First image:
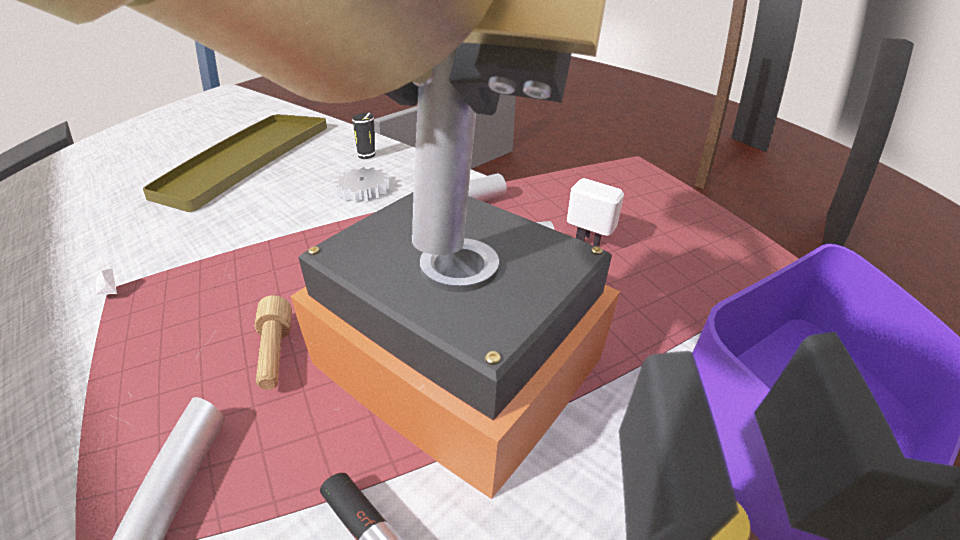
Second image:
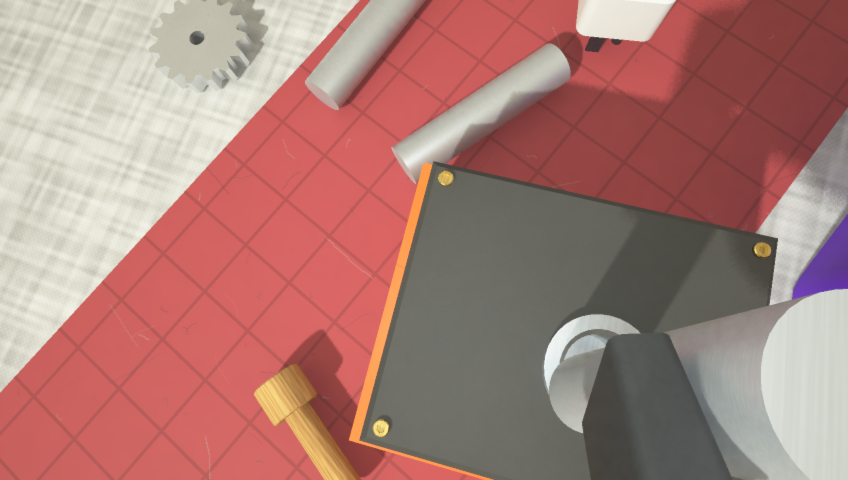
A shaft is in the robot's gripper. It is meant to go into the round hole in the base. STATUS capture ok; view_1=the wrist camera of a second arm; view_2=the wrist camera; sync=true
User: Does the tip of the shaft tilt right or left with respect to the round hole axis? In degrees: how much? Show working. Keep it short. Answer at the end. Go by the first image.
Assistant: Tip at (437, 241)
50 mm back along its center line: (446, 109)
If it were straight, that would be at (434, 112)
The difference has a component of 12.5 px right
At about 3.08 px/mm, that's 12.5 / 3.08 = 4.1 mm
Its rear end leans asin(4.1 / 50) = 5° that way, so its tip points left
Answer: Left, 5 degrees
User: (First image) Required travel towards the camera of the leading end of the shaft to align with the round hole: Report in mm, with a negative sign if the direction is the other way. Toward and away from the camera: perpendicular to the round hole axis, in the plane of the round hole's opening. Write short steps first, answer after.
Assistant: The first image: tip at (437, 241), round hole at (459, 260)
The second image: tip at (587, 393), round hole at (600, 370)
Let g be the gap along the axis, d the offset away from the first image's camera, and s the offset to the right in the first image
s ≈ -8.0 mm
In the first image it looks 6.9 mm out along the axis: 0.81 g + 0.59 d + 0.02 s = 6.9
In the second image it looks -2.2 mm out along the axis: 0.28 g - 0.62 d + 0.73 s = -2.2
Solving: g = 9.8 mm, d = -1.5 mm
Answer: -1.5
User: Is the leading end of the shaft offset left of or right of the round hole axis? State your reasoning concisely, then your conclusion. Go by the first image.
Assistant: Tip at (437, 241), round hole at (459, 260)
Gap along the axis ≈ 9.8 mm
Pushed straight in, it lands at (438, 262)
Its miss has a component of 20.7 px left
Scale that way ≈ 2.57 px/mm
Offset = 20.7 / 2.57 = 8.1 mm
Answer: Left
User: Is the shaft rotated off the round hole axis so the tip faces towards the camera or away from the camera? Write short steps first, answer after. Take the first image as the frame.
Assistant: If it were straight, the shaft would be seen about 56° from end-on
It's seen about 61° from end-on
Its rear end leans 61 - 56 = 5° away from the camera, so its tip points towards the camera
Answer: Towards
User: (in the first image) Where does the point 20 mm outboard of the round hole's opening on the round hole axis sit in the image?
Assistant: (459, 215)
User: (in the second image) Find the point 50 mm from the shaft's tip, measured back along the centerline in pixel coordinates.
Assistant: (683, 394)
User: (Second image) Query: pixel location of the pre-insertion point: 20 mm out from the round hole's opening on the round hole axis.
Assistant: (626, 377)
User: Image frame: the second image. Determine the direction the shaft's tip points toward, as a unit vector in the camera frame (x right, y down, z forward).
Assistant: [0.02, 0.30, 0.95]
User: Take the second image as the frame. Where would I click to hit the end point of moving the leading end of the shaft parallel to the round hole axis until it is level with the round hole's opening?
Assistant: (577, 388)
